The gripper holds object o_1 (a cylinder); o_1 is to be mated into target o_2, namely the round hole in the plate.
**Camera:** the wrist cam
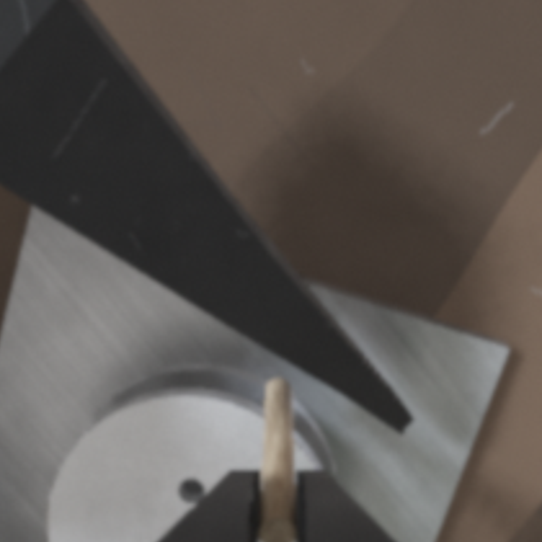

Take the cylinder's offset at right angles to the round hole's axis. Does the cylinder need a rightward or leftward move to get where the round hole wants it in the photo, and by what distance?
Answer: Leftward, 11.5 mm
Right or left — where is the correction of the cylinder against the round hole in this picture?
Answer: Left
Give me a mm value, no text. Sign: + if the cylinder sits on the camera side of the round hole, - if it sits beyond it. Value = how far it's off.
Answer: 27.3
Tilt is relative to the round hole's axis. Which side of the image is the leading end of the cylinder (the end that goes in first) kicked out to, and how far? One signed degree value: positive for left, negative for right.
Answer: 4°
